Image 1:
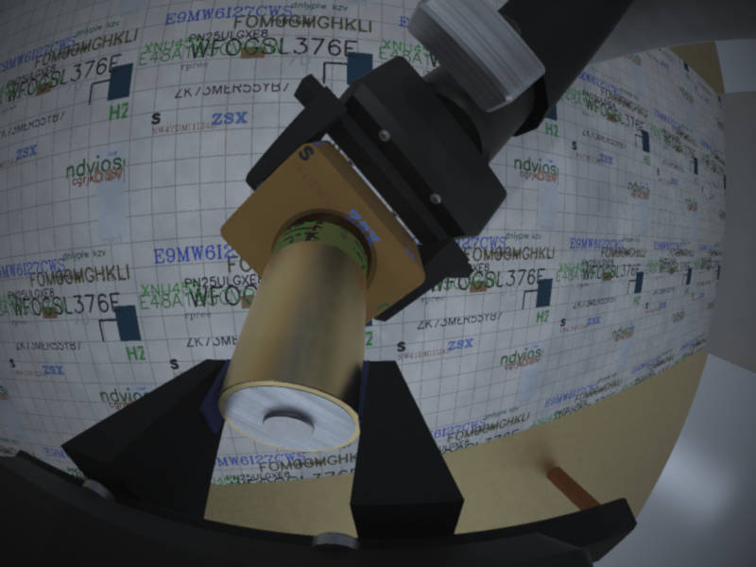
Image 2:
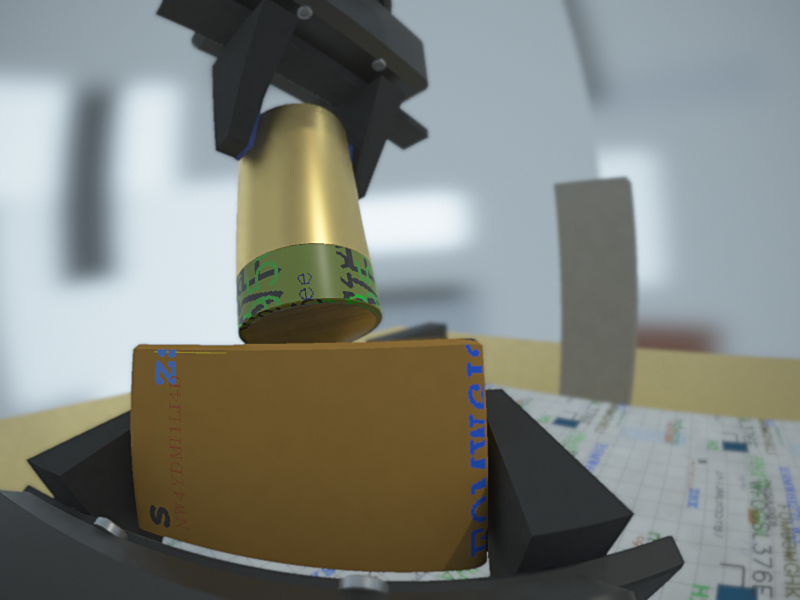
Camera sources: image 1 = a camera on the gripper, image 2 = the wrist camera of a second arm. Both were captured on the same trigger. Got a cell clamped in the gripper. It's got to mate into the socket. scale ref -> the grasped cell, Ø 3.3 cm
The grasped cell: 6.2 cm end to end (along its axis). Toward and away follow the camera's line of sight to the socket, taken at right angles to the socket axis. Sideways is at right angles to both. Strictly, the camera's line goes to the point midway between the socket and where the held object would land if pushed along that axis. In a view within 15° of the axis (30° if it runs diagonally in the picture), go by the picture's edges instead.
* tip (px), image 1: (319, 262)
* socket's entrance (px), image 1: (322, 261)
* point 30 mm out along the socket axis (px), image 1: (306, 300)
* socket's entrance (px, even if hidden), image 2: (306, 358)
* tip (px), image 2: (311, 331)
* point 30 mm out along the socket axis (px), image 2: (310, 234)
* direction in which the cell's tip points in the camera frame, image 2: [0.21, 0.90, -0.38]
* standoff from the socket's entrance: 5.8 mm
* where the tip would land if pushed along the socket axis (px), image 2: (310, 357)
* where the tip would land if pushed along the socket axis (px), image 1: (322, 256)
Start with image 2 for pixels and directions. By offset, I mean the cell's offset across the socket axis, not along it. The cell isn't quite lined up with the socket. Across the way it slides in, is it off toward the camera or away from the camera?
toward
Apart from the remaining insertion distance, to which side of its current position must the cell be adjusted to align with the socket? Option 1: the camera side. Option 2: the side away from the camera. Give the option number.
2
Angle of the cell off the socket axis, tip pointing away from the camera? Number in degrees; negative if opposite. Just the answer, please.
-11
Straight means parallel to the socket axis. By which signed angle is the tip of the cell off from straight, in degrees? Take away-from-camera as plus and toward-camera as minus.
-11°
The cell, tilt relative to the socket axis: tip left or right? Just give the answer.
right
